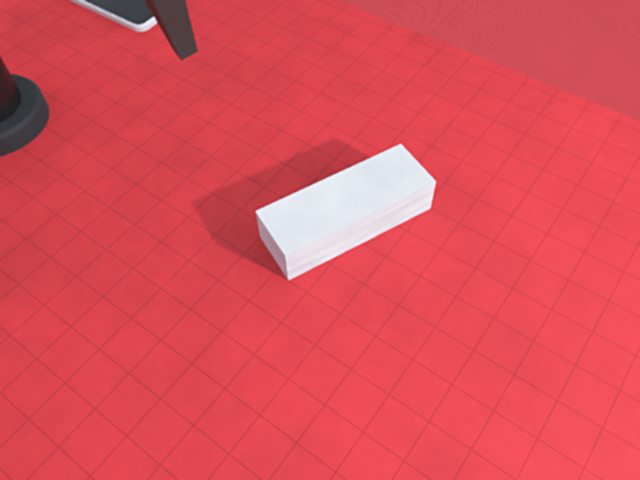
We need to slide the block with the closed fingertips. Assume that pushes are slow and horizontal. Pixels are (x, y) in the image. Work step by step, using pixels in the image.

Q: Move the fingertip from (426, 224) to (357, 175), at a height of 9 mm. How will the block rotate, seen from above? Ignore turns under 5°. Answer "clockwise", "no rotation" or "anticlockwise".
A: Center of mass: (346, 209)
Looking along the push, its line passes 35 mm right of the center of mass.
Pushing on the right turns it counterclockwise.
Answer: anticlockwise
